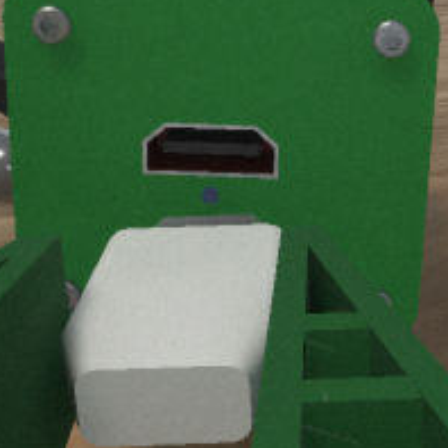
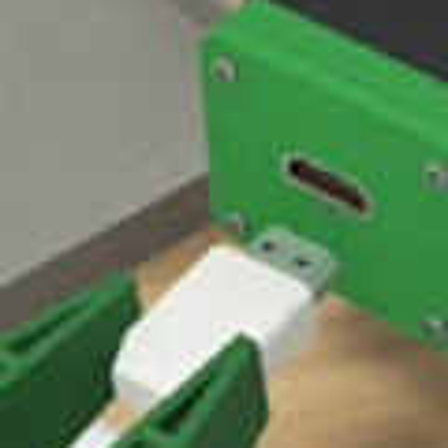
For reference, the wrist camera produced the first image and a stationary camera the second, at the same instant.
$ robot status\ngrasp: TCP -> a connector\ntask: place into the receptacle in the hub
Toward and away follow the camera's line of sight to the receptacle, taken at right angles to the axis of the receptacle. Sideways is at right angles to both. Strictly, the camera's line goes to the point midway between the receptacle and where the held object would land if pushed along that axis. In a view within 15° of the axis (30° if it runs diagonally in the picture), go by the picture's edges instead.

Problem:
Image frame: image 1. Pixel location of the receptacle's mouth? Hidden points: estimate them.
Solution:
x=210, y=150
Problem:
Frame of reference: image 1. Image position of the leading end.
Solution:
x=209, y=233
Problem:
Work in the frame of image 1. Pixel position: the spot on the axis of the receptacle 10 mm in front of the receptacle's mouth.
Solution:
x=201, y=177
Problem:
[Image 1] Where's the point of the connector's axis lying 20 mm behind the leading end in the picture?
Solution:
x=188, y=315
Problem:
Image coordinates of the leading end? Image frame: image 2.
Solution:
x=303, y=248
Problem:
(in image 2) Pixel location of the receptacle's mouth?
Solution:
x=326, y=183
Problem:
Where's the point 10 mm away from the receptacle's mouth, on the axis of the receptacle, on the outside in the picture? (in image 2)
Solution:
x=286, y=223
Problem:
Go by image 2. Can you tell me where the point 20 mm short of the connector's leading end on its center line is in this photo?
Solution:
x=220, y=332
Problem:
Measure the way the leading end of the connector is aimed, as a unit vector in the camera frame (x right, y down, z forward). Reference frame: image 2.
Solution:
[0.56, -0.59, 0.58]
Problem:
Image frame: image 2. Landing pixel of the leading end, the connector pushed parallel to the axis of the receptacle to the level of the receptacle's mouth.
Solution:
x=331, y=220
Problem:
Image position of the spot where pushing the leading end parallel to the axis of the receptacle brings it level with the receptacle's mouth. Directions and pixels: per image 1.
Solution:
x=215, y=212
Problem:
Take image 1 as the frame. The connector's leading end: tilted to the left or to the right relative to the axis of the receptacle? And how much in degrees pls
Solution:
0°
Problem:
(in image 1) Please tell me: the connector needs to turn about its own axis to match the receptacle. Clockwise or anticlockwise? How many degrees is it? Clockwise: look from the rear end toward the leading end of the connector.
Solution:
4° clockwise
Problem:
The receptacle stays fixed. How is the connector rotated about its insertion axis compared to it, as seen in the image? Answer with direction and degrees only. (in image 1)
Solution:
counterclockwise 4 degrees
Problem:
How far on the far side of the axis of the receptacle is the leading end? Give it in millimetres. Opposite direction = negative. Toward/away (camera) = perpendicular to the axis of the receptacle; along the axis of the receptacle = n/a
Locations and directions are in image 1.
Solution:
7.2
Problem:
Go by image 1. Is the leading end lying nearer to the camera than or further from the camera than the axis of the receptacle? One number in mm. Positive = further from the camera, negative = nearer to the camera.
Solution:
7.2
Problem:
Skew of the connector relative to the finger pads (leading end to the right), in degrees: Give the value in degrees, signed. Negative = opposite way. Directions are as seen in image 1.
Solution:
0
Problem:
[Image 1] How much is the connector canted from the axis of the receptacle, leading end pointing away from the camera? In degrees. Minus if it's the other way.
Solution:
0
